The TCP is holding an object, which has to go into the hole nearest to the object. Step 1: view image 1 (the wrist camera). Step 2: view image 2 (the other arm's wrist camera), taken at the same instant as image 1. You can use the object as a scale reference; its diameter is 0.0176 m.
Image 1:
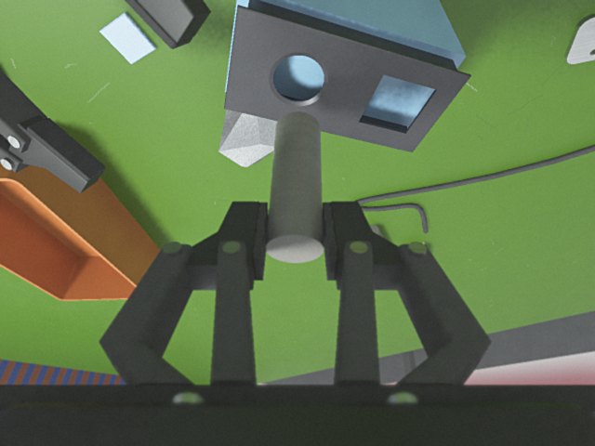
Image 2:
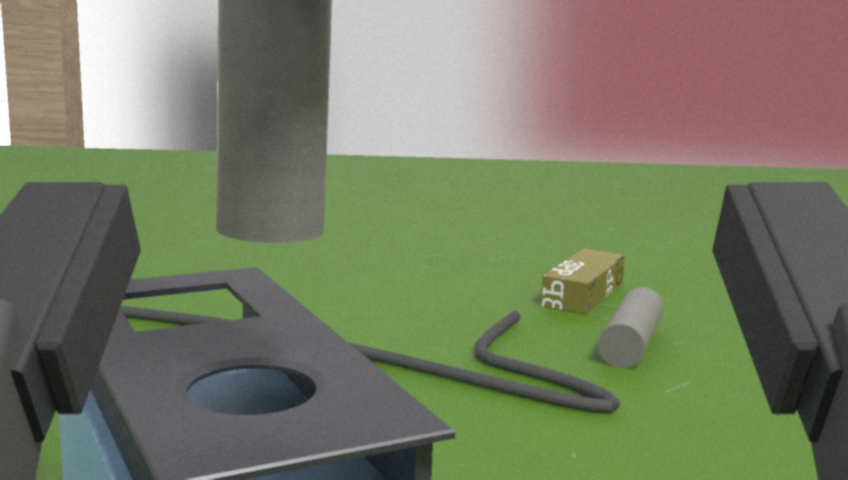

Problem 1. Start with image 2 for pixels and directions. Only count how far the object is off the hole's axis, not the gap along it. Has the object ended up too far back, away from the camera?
Yes
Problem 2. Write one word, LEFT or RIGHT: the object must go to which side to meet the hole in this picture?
LEFT
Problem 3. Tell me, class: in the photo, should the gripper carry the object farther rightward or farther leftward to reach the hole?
It should carry it farther leftward.
